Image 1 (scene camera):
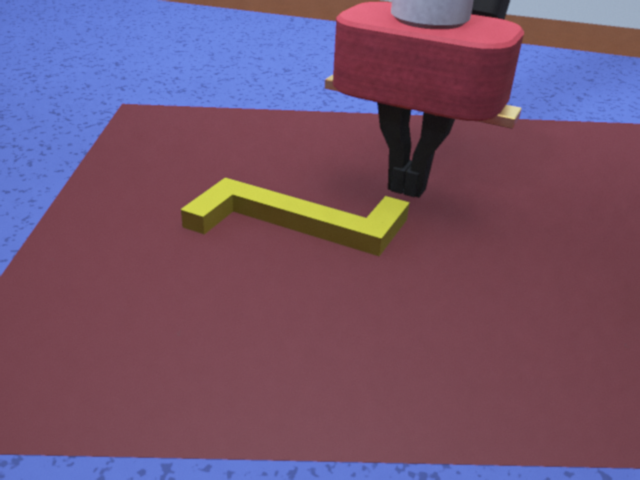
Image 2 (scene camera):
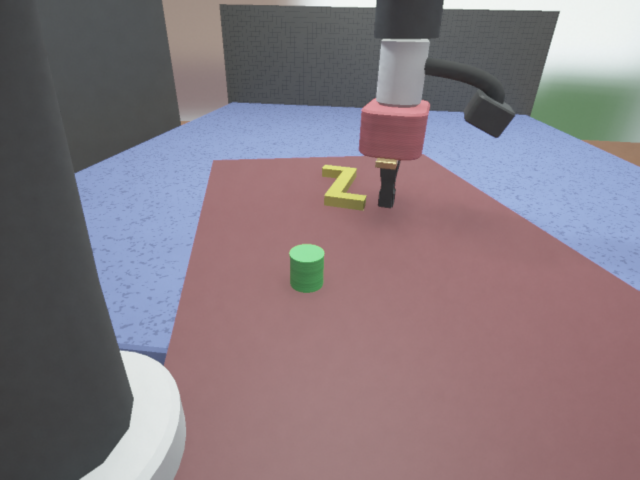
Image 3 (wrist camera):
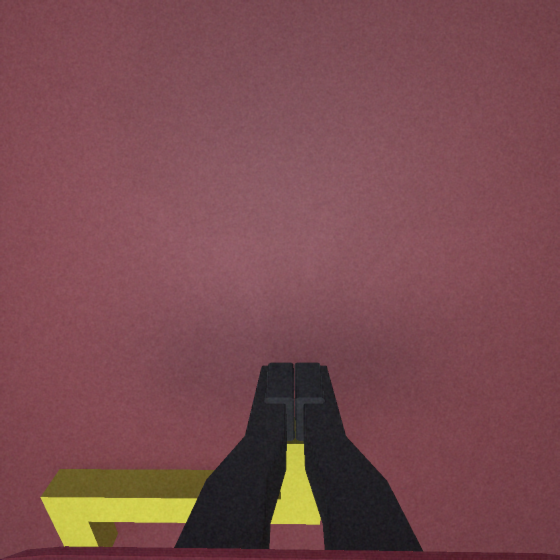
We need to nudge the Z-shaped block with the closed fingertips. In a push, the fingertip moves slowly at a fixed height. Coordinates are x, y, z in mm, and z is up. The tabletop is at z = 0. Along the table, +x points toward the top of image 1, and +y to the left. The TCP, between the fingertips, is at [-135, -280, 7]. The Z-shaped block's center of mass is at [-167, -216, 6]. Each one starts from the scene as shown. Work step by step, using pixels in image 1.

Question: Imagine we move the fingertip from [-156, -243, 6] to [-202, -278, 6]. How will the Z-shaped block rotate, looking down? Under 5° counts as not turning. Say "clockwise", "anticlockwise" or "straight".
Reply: Center of mass: [297, 214]
Path: [346, 205] to [417, 253]
Looking along the push, its line passes 29 mm left of the center of mass.
Pushing on the left turns it clockwise.
Answer: clockwise

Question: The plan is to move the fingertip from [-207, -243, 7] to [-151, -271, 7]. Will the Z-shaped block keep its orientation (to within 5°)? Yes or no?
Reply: Center of mass: [297, 214]
Path: [348, 255] to [393, 202]
Looking along the push, its line passes 42 mm right of the center of mass.
Pushing on the right turns it counterclockwise.
Answer: No

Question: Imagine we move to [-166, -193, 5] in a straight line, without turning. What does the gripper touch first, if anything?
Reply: Path of the gripper's tip: [406, 189] to [256, 213]
Height above the table: 7 mm to 5 mm
After 22 mm, a finger hits the Z-shaped block at [385, 196].
Answer: The Z-shaped block

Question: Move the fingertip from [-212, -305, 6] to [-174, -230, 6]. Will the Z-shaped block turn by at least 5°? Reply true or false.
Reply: Center of mass: [297, 214]
Path: [472, 265] to [323, 221]
The line of the push goes through the center of mass.
That leaves almost no lever to turn it.
Answer: false
